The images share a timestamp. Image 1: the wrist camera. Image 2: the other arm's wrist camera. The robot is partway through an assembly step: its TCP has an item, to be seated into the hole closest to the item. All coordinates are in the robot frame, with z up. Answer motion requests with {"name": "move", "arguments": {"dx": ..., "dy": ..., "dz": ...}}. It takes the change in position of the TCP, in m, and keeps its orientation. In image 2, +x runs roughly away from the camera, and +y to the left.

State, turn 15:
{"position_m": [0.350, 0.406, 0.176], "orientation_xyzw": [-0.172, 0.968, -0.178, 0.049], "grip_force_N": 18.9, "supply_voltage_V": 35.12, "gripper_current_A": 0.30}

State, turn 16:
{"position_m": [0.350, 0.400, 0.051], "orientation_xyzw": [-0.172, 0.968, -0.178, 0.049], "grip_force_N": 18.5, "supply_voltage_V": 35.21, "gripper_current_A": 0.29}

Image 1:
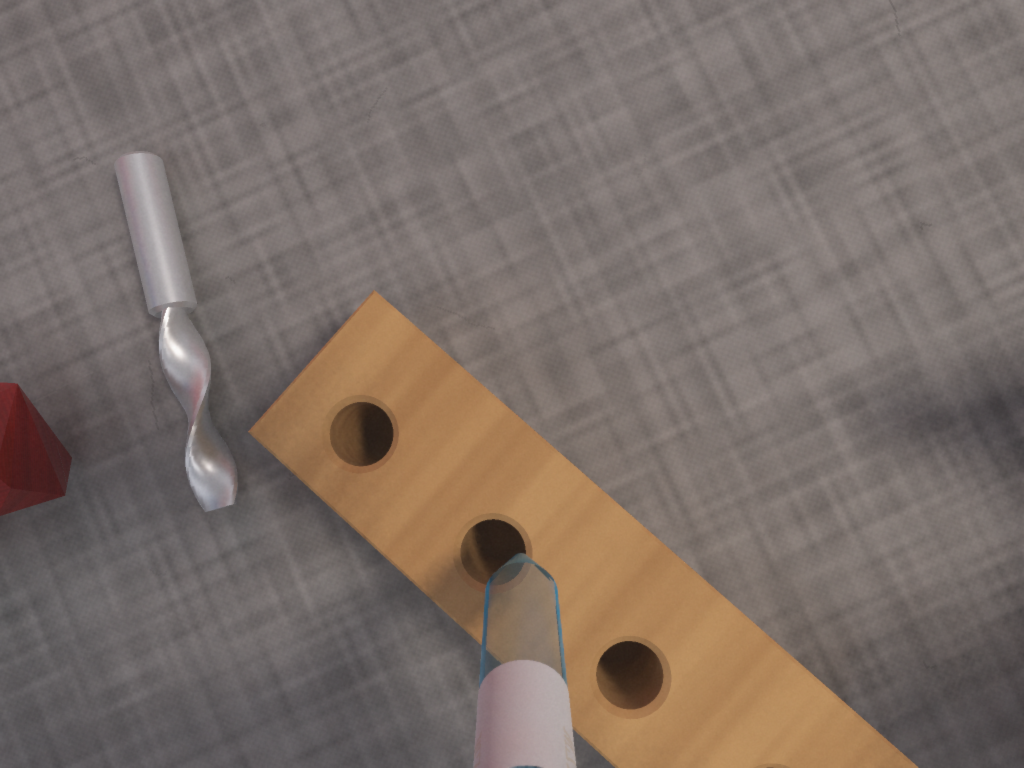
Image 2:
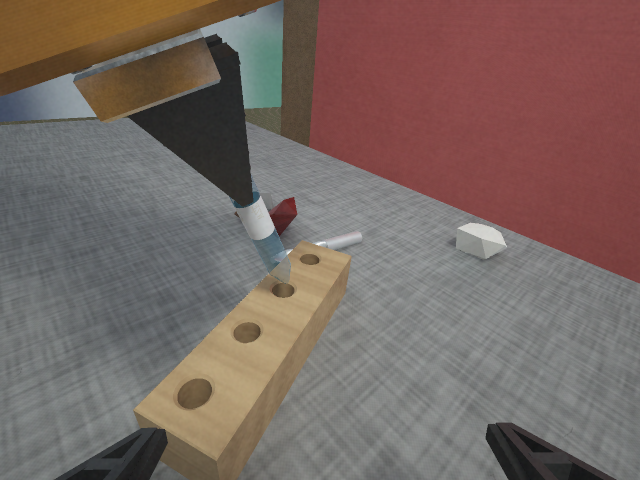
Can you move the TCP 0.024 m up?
{"name": "move", "arguments": {"dx": 0.000, "dy": 0.000, "dz": 0.024}}

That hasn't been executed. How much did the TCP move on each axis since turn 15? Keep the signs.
[0.000, -0.006, -0.125]
